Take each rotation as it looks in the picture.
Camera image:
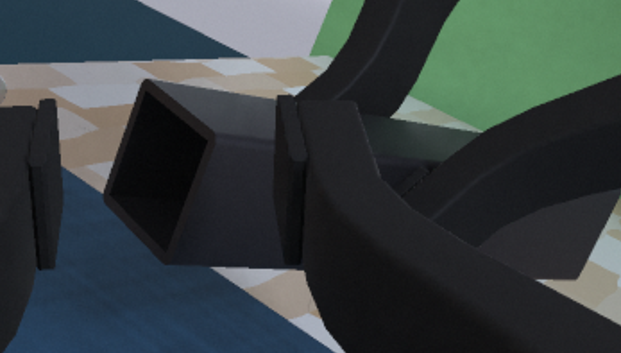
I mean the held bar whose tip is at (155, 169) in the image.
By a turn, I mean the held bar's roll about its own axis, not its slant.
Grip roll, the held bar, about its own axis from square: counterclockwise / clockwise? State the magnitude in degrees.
Counterclockwise, 2°
